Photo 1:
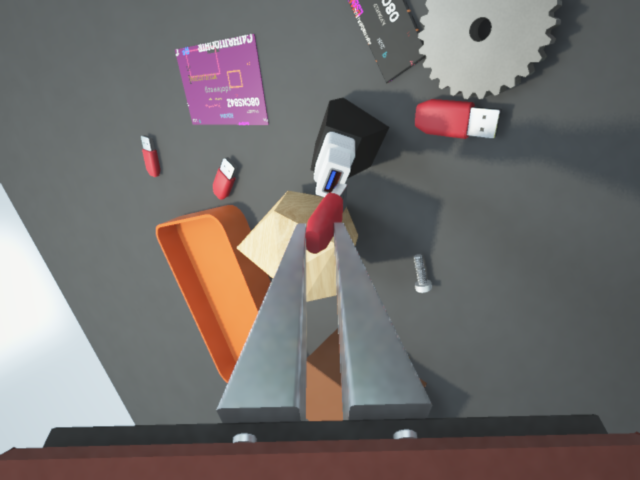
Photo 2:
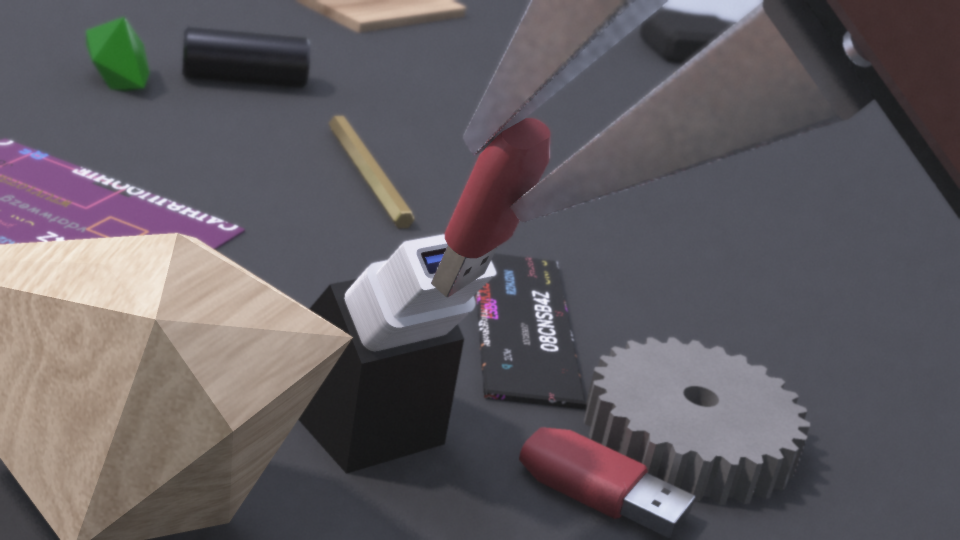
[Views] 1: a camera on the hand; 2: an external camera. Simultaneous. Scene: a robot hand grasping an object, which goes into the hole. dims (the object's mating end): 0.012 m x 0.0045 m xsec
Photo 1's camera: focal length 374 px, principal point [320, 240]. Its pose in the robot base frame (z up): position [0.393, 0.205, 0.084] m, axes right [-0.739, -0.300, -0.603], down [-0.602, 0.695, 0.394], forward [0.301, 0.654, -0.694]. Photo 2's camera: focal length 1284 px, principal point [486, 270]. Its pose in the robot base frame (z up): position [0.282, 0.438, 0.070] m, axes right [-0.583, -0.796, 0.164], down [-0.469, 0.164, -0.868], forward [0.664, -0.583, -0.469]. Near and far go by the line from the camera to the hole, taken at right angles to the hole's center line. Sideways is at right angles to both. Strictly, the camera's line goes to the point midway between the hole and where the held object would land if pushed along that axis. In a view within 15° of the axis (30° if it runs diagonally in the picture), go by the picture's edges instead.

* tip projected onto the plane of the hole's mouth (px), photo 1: [342, 190]
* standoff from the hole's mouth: 4 mm
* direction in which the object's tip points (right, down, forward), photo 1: [0.34, -0.57, 0.75]
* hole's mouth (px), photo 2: [450, 258]
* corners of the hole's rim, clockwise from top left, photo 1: [331, 169], [342, 172], [333, 194], [323, 190]
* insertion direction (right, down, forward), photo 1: [0.08, -0.67, 0.74]
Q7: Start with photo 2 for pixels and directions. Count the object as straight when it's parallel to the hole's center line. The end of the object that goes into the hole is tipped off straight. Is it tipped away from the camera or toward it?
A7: toward
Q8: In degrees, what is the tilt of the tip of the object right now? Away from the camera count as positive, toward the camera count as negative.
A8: -7.3°
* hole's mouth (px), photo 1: [332, 181]
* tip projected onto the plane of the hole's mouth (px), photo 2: [449, 287]
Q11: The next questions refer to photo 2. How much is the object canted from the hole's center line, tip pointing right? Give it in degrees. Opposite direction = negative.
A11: 14.7
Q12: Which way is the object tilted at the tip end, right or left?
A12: Right
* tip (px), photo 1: [342, 195]
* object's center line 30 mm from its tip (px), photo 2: [511, 164]
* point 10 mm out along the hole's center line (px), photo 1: [331, 194]
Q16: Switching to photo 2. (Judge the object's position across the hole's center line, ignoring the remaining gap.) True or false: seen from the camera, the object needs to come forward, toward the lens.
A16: False
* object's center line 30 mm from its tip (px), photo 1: [319, 231]
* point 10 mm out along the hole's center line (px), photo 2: [473, 234]
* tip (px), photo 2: [457, 278]
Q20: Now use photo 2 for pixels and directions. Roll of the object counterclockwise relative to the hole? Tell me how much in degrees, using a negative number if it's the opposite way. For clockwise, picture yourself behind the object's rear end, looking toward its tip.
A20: 18.5
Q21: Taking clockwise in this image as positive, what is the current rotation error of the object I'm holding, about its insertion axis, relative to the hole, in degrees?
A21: -18.5°
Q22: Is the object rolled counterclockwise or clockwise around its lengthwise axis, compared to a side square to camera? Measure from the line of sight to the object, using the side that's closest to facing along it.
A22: clockwise
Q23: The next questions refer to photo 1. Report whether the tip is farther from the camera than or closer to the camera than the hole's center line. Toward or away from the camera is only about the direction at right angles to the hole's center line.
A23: farther
